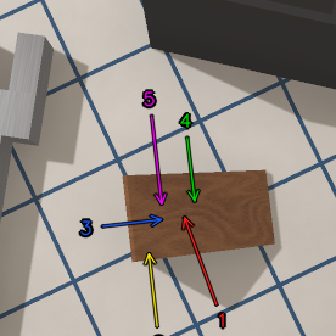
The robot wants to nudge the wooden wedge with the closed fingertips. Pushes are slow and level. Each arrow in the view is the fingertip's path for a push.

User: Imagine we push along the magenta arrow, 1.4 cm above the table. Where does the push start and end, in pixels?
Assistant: From [151, 115] to [161, 203]

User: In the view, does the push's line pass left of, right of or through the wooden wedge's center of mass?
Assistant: Left of it

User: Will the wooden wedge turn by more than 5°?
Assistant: Yes
